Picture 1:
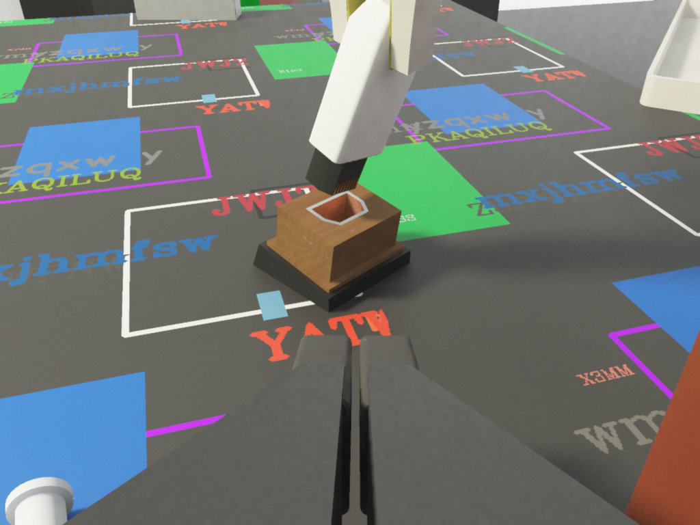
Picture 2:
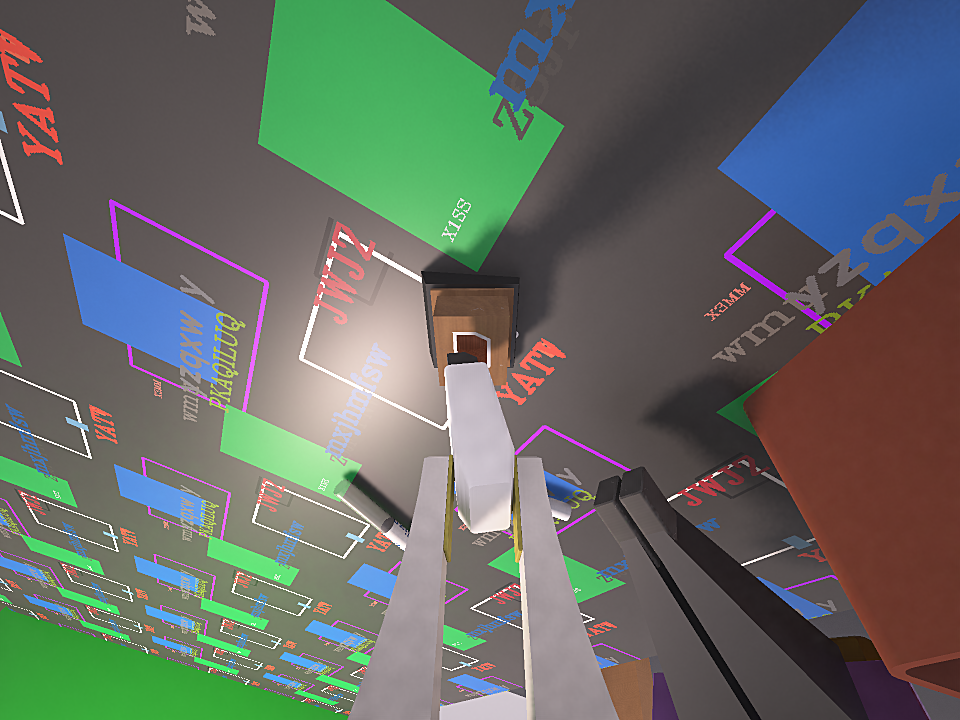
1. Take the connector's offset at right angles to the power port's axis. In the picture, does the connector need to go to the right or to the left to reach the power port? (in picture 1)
It needs to go to the right.

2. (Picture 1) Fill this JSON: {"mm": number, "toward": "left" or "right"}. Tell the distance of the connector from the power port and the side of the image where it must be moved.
{"mm": 3, "toward": "right"}

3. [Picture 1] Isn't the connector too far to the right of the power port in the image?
No

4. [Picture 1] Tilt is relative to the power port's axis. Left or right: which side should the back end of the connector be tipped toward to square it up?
Left

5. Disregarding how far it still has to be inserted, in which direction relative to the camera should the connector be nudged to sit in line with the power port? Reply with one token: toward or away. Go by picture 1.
toward

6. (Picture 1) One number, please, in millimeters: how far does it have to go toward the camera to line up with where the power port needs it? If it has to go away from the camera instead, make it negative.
+1 mm
